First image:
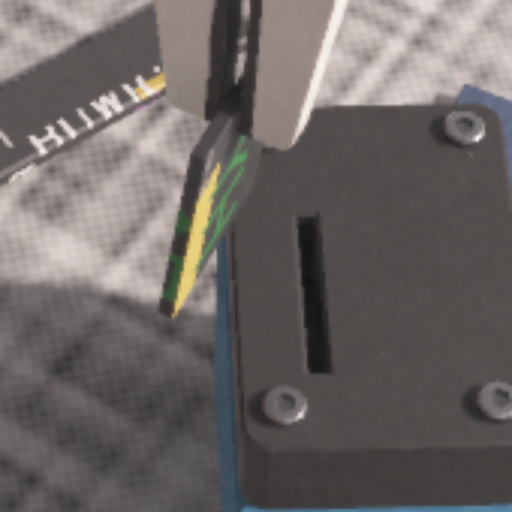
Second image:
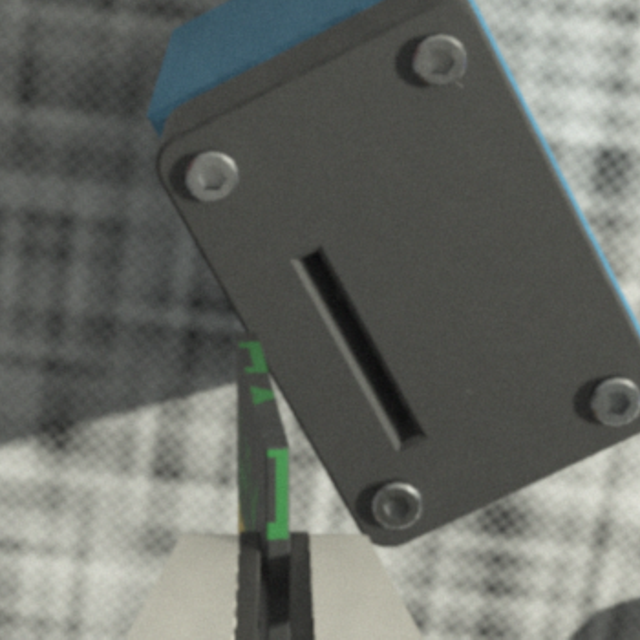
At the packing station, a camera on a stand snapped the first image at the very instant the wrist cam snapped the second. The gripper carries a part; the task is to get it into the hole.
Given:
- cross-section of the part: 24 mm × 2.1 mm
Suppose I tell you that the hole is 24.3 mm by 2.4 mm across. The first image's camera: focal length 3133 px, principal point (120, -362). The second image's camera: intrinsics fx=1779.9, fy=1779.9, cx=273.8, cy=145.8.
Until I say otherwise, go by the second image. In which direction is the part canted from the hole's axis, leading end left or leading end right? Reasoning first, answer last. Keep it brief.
Leading end at (246, 440)
30 mm back along its center line: (275, 566)
If it were straight, that would be at (239, 585)
The difference has a component of 37.2 px right
At about 11.31 px/mm, that's 37.2 / 11.31 = 3.3 mm
Its back end leans asin(3.3 / 30) = 6° that way, so its leading end points left
Final answer: Left
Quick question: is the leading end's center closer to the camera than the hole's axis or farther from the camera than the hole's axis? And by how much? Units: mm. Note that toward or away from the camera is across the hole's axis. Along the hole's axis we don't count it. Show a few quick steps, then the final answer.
The second image: leading end at (246, 440), hole at (360, 350)
The first image: leading end at (206, 249), hole at (311, 290)
Let g be the gap along the axis, d the offset away from the second image's camera, and s the offset to the right in the second image
s ≈ -12.3 mm
In the second image it looks 8.2 mm out along the axis: 0.38 g + 0.92 d + 0.08 s = 8.2
In the first image it looks 4.3 mm out along the axis: 0.58 g - 0.76 d - 0.28 s = 4.3
Solving: g = 9.4 mm, d = 6.1 mm
Final answer: Farther, 6.1 mm
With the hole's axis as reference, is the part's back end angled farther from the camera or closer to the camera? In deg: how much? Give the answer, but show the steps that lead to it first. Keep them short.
If it were straight, the part would be seen about 25° from end-on
It's seen about 22° from end-on
Its back end leans 25 - 22 = 3° closer to the camera, so its leading end points farther from the camera
Final answer: Closer, 3°
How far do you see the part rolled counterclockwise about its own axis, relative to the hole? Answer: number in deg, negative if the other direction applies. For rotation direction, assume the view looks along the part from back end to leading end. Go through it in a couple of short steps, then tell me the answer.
Across its leading end, its midline runs from (236, 441) to (256, 440)
Matched to the hole, that would run from (237, 445) to (255, 436)
So it's rolled about 28° clockwise
Final answer: -28
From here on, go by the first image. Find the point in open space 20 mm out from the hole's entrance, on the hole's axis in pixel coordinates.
(316, 195)
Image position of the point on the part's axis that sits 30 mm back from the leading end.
(238, 99)
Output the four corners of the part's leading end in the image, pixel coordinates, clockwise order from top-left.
(238, 180), (253, 187), (172, 320), (157, 313)
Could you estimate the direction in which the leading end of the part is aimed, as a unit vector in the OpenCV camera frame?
[-0.11, 0.73, 0.67]
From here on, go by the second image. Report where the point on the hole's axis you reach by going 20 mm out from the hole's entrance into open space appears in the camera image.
(367, 427)
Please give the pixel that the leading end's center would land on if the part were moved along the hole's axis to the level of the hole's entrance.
(248, 404)
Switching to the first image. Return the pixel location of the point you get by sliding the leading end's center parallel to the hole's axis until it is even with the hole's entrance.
(205, 293)
